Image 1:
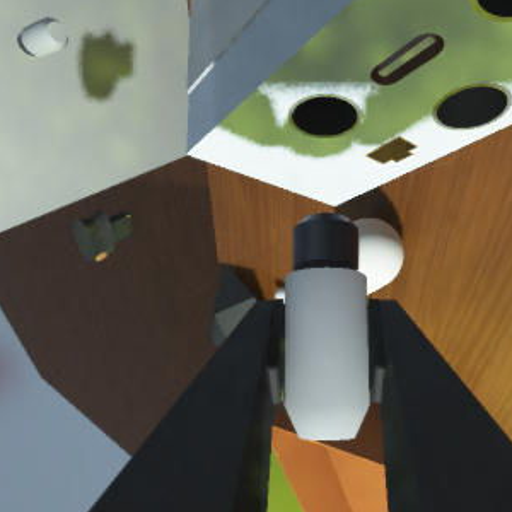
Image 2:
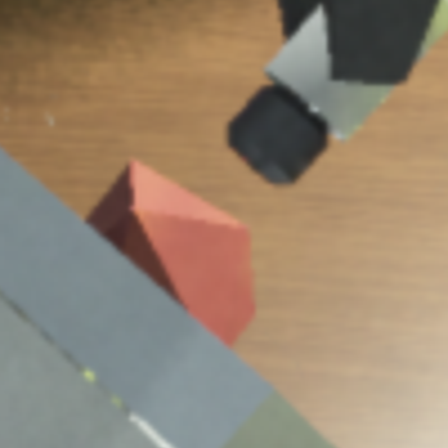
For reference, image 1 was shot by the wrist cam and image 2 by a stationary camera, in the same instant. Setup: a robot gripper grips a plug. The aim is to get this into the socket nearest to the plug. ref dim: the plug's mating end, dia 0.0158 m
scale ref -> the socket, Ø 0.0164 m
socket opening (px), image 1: (325, 117)
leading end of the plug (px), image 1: (325, 221)
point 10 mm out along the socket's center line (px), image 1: (325, 155)
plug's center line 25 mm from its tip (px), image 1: (326, 324)
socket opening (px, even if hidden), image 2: (146, 278)
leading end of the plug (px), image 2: (250, 165)
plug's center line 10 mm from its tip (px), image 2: (289, 123)
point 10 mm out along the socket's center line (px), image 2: (184, 236)
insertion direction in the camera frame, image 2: [-0.67, 0.74, 0.03]
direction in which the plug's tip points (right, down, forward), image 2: [-0.67, 0.74, 0.03]
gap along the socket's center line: 27.0 mm
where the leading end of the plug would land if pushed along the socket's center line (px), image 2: (147, 279)
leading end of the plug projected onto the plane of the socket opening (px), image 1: (325, 118)
